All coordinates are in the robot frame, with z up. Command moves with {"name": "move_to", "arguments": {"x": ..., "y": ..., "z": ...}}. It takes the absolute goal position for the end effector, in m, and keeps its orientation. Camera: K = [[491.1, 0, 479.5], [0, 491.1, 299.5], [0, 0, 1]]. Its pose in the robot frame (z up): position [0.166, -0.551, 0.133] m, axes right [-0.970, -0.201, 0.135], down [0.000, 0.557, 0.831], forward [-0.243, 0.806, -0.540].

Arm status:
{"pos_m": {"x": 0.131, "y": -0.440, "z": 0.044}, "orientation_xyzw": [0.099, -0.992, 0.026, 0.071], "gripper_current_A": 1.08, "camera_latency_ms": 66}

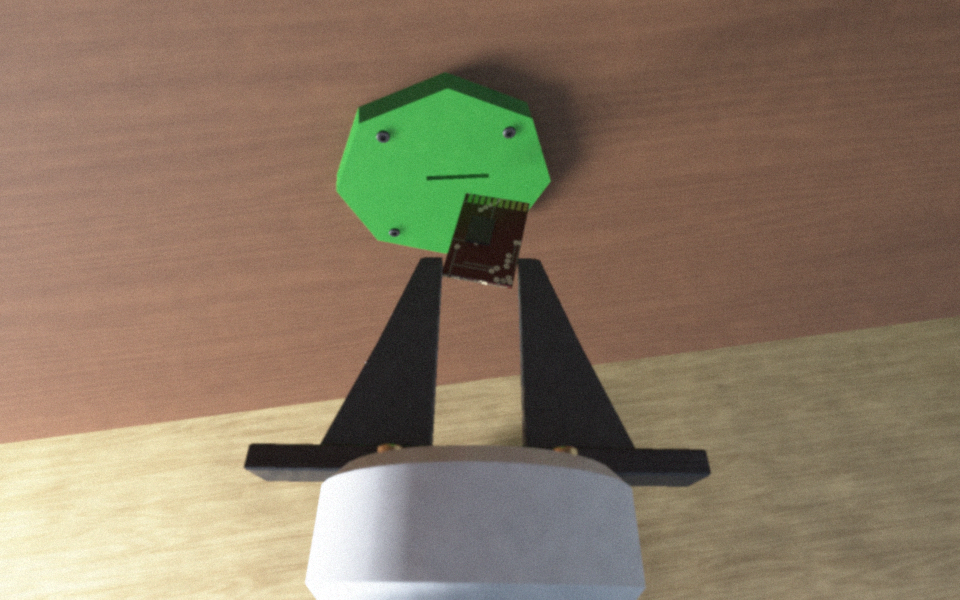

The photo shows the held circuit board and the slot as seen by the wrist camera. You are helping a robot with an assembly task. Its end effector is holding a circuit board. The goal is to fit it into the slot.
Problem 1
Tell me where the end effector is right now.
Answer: {"x": 0.131, "y": -0.440, "z": 0.044}

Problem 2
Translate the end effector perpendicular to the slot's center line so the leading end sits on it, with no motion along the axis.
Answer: {"name": "move_to", "arguments": {"x": 0.142, "y": -0.437, "z": 0.044}}
